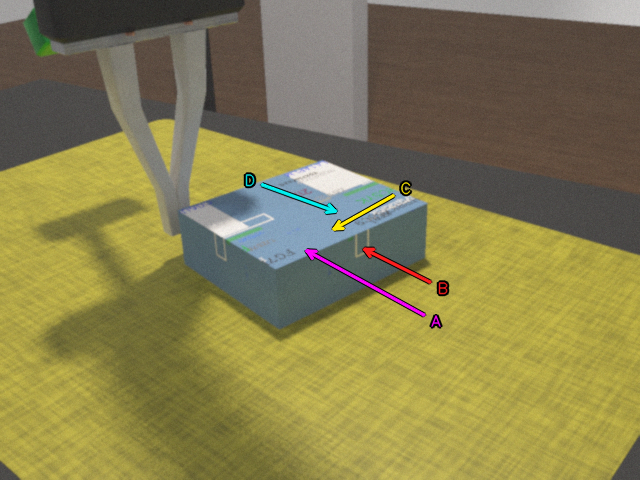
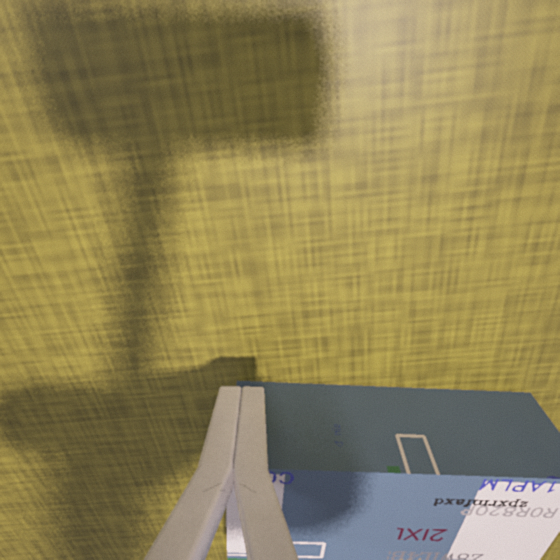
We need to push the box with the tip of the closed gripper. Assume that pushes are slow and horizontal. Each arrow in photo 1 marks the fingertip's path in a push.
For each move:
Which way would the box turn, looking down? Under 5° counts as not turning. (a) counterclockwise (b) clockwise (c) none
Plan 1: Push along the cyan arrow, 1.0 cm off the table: b
